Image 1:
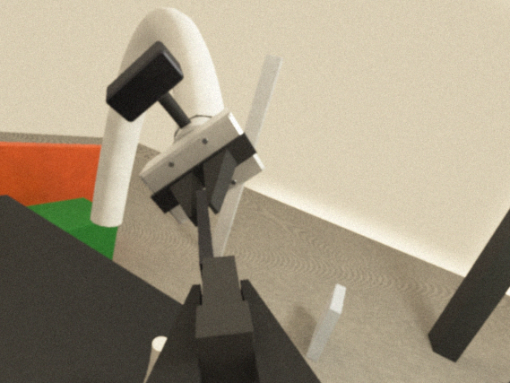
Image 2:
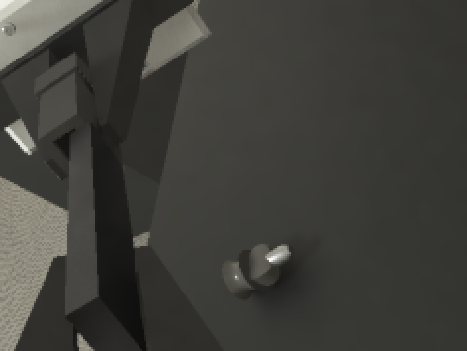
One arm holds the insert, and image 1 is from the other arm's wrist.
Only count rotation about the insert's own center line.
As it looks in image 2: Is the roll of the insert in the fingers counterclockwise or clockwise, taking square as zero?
counterclockwise

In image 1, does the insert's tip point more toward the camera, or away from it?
toward

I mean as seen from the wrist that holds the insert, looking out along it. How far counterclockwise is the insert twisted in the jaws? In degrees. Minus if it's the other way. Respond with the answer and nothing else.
28

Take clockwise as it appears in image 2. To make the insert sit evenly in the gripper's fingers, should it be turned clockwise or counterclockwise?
clockwise

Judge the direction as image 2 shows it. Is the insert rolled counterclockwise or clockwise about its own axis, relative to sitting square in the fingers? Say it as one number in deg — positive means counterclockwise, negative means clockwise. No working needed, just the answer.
28
